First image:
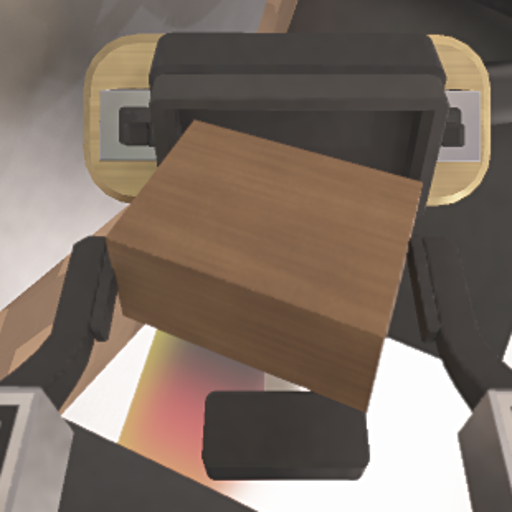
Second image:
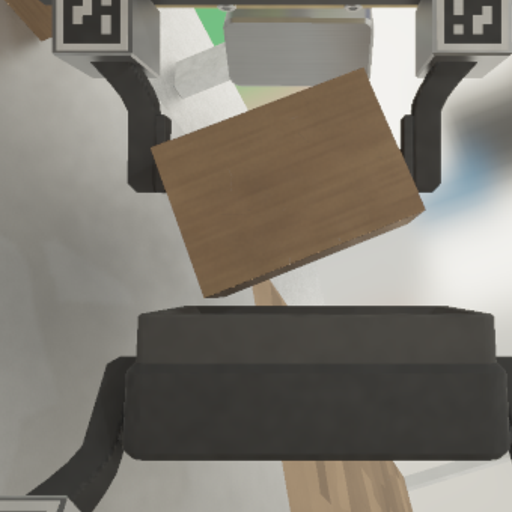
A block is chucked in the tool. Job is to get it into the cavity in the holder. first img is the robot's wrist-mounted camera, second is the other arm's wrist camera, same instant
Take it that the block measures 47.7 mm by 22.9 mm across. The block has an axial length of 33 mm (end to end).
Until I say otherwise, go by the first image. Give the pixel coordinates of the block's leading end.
[299, 189]

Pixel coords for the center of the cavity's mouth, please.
[296, 164]

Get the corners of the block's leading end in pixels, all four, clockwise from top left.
[194, 119], [423, 182], [405, 259], [200, 195]

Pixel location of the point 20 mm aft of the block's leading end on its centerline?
[264, 264]

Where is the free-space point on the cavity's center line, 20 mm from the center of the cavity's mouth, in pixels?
[300, 236]

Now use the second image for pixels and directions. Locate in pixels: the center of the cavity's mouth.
[316, 309]

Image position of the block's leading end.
[316, 257]

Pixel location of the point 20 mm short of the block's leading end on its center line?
[284, 174]

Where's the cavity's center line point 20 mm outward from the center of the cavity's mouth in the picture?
[316, 214]

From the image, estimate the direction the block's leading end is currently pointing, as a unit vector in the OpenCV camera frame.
[0.37, 0.91, -0.16]

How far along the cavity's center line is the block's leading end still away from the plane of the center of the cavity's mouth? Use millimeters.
11.0 mm

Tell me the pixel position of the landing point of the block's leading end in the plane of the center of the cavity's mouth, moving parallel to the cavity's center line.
[316, 308]

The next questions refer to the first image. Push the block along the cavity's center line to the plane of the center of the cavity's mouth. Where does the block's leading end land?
[297, 152]

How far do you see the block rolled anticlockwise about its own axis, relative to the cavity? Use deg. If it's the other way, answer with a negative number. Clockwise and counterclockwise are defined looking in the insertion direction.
0

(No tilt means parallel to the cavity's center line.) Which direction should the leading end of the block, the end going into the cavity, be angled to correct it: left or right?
left

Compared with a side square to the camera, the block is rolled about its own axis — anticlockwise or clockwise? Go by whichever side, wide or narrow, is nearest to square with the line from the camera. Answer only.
Anticlockwise

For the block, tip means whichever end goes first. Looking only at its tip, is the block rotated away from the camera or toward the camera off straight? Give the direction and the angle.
Away from the camera, 3°

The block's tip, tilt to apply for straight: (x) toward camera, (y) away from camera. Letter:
x

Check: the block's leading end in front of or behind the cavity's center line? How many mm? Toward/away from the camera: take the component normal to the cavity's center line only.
3.9 mm in front

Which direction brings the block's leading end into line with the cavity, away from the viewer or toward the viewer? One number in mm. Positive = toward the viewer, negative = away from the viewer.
-3.9

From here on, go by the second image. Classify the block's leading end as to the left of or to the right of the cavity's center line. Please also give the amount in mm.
0.1 mm right
